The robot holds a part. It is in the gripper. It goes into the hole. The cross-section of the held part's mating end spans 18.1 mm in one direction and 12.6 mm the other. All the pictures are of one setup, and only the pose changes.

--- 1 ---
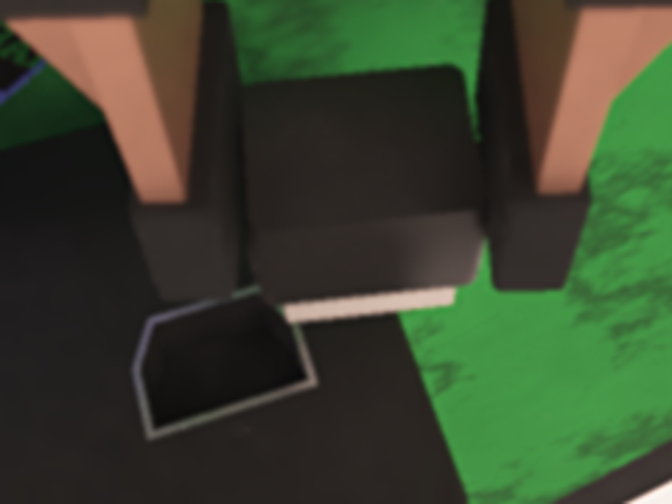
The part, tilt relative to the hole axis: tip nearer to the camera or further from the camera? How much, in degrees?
6.9° further
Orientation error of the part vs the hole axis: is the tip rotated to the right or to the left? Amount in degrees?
1.5° right
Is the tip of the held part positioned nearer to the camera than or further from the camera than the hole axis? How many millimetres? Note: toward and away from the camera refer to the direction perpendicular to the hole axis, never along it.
3 mm further
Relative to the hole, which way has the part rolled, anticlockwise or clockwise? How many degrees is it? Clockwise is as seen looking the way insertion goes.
12.5° clockwise
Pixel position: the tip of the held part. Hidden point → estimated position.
(364, 259)

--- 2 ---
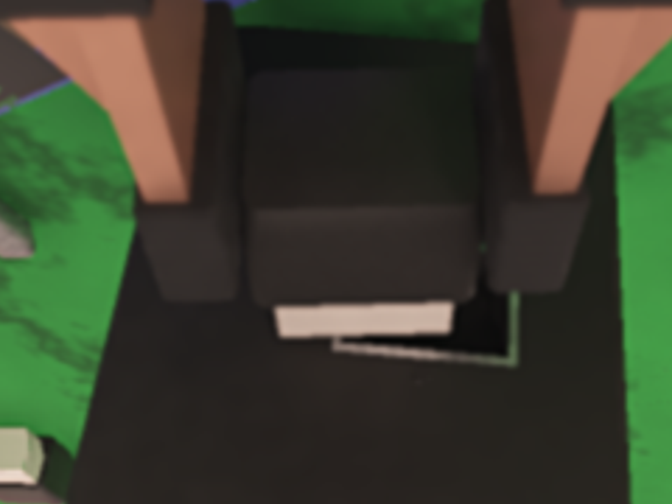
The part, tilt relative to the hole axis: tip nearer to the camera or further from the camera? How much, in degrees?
0.9° further
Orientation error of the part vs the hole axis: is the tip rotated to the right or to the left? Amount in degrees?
0.8° right
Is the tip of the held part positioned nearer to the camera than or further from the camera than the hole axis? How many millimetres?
1 mm further
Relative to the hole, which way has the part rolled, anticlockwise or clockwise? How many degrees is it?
6.7° anticlockwise
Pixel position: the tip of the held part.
(363, 281)

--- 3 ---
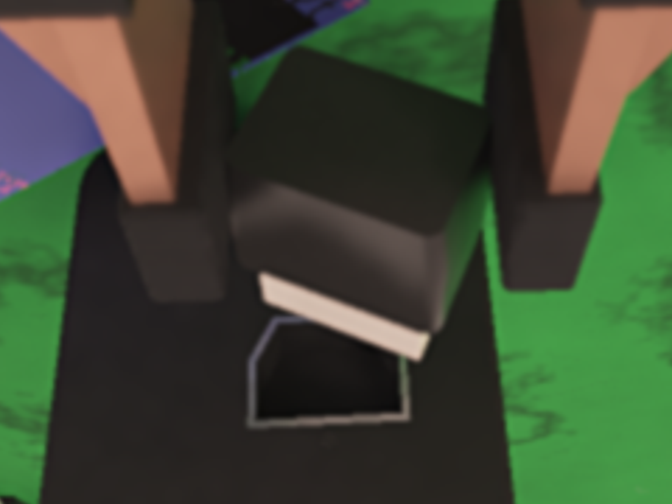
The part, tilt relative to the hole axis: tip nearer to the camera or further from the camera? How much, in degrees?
0.0°
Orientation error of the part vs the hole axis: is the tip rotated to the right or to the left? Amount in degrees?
0.0°
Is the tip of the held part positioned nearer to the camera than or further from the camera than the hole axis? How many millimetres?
1 mm further
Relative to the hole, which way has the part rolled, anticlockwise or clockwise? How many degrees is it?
25.3° clockwise
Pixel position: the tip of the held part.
(363, 281)

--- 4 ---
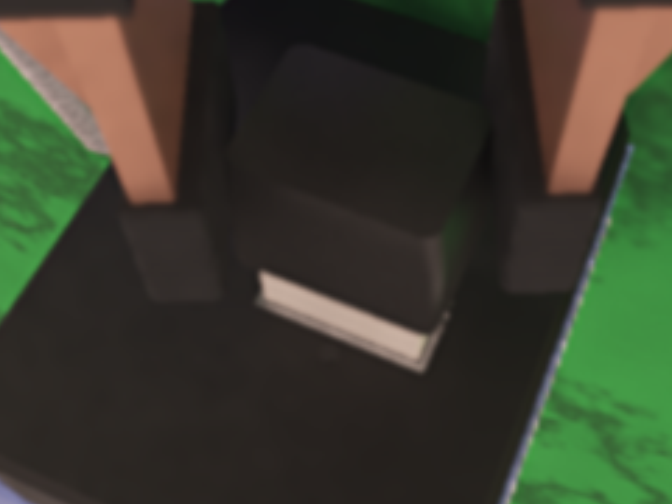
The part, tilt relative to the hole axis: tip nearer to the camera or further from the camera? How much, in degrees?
0.0°
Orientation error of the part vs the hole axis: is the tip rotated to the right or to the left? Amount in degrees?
0.0°
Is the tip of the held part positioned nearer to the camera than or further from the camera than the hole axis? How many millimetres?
0 mm
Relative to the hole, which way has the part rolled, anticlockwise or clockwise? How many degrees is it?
0.0°
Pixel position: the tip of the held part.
(363, 281)

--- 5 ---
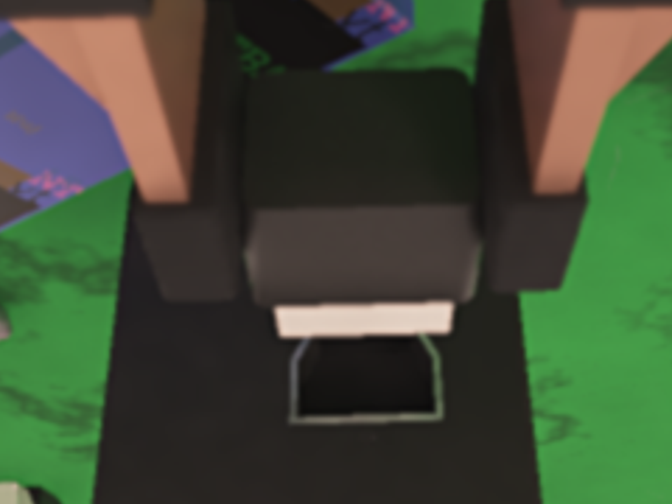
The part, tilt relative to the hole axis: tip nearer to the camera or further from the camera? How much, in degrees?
0.0°
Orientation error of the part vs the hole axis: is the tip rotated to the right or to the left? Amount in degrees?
0.0°
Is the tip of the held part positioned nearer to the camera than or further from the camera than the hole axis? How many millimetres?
2 mm nearer
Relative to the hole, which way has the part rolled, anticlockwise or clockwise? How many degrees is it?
0.0°
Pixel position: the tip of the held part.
(363, 281)

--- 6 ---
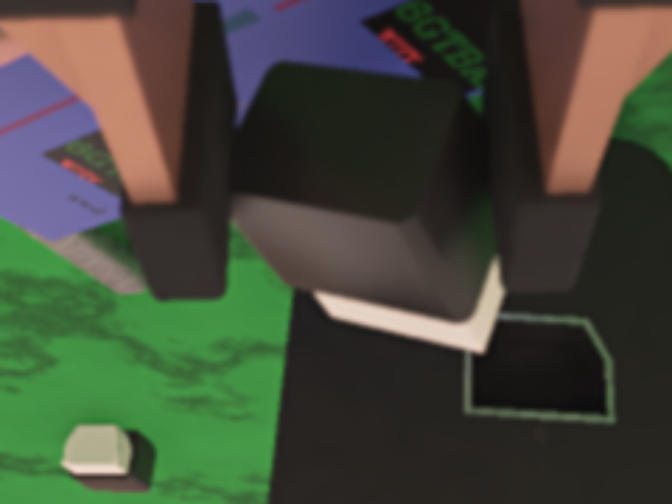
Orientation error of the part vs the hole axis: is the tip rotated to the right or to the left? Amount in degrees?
18.3° right
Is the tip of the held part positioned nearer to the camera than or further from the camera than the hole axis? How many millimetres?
7 mm nearer
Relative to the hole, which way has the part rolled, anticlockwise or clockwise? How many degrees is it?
17.3° clockwise
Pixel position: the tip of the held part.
(425, 282)

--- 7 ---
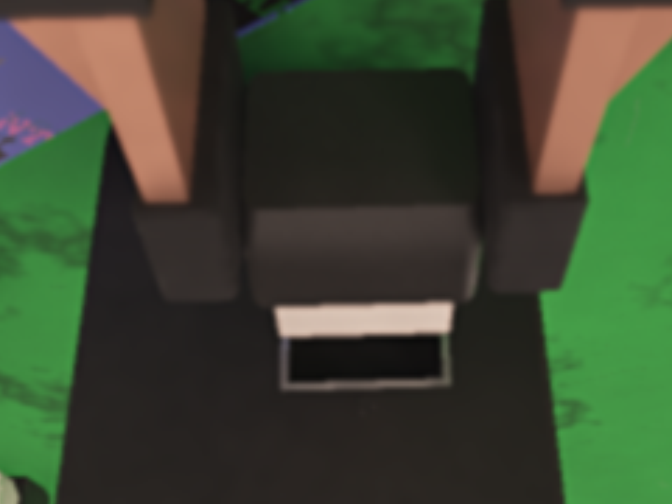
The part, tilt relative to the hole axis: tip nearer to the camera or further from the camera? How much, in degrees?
0.0°
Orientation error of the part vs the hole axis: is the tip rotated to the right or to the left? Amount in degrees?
0.0°
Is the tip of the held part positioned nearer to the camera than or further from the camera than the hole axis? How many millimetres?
0 mm
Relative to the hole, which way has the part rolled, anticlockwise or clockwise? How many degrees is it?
0.0°
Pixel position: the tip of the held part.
(363, 281)
